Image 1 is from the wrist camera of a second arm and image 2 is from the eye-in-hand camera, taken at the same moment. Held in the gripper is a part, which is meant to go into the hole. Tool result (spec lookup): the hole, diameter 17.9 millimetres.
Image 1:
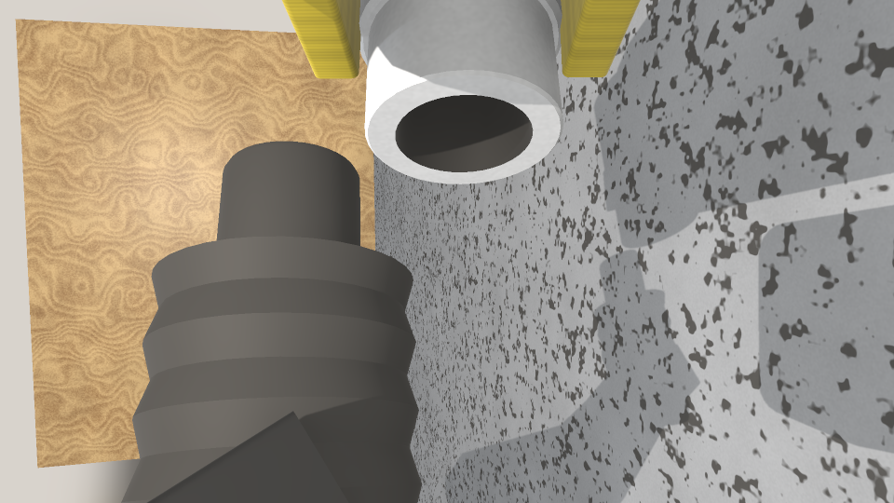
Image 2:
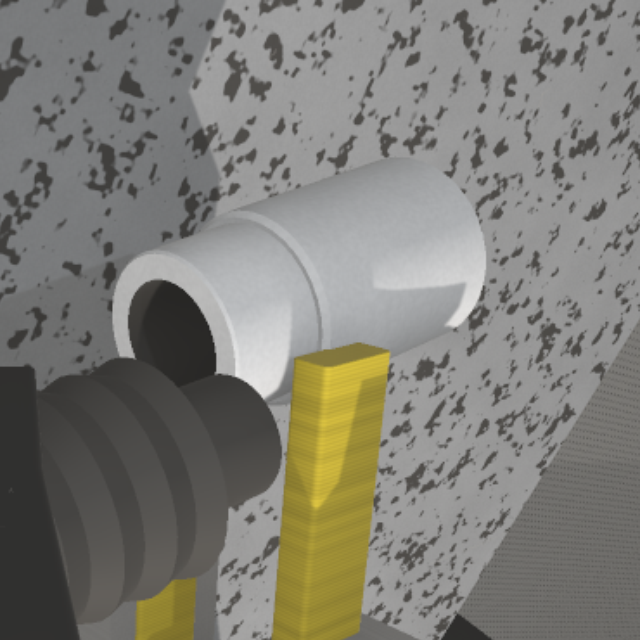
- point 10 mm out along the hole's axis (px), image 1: (466, 206)
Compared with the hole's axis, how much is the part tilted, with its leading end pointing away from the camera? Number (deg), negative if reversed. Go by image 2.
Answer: -2
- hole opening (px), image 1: (463, 137)
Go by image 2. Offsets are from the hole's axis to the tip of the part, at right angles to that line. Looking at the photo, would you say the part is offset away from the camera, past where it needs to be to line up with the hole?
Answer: No
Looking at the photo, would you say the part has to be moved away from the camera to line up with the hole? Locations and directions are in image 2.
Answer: Yes
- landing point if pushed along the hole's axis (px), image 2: (282, 413)
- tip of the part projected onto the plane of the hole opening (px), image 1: (298, 121)
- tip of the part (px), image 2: (238, 433)
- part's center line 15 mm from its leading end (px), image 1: (288, 296)
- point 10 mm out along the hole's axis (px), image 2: (113, 365)
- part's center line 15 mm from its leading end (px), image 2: (140, 472)
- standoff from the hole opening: 7.6 mm
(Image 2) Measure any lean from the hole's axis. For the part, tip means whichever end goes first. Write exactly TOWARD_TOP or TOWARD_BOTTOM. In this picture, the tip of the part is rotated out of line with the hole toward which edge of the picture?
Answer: TOWARD_BOTTOM
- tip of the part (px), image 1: (293, 175)
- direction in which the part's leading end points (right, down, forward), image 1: [-0.06, -0.92, 0.38]
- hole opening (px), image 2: (170, 342)
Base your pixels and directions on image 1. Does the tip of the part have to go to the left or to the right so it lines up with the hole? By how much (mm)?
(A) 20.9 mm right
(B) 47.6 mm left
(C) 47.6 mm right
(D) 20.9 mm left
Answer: A
